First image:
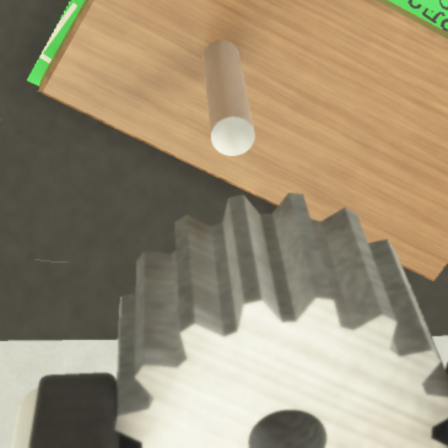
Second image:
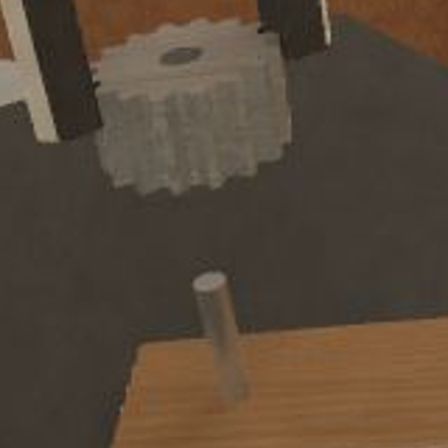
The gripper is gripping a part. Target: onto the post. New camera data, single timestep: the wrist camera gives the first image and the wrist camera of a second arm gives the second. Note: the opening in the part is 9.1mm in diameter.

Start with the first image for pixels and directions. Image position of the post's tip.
[232, 136]
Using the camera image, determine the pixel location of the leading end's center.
[265, 318]
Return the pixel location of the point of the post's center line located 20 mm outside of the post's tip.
[242, 202]
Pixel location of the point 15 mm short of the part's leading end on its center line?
[281, 404]
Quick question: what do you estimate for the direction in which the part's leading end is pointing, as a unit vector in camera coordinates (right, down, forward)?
[-0.04, -0.34, 0.94]
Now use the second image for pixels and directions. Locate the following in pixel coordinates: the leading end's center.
[197, 146]
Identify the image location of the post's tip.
[209, 281]
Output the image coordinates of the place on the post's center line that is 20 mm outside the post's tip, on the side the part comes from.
[192, 205]
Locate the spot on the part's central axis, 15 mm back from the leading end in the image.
[185, 80]
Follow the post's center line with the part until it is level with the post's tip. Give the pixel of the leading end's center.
[229, 293]
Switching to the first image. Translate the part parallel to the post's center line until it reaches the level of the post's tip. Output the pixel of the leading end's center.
[243, 174]
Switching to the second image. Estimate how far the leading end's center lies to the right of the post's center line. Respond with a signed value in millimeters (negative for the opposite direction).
3.7
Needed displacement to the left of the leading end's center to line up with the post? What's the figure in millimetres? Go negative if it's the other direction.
3.7
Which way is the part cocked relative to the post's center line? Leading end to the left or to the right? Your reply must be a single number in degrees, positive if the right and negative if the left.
-1
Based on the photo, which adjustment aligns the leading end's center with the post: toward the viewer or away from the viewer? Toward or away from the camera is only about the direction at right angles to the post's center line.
Away
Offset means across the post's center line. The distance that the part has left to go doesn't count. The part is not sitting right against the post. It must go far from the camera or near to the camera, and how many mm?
Far from the camera, by 6.6 mm.
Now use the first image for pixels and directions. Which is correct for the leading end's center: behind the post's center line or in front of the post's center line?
Behind
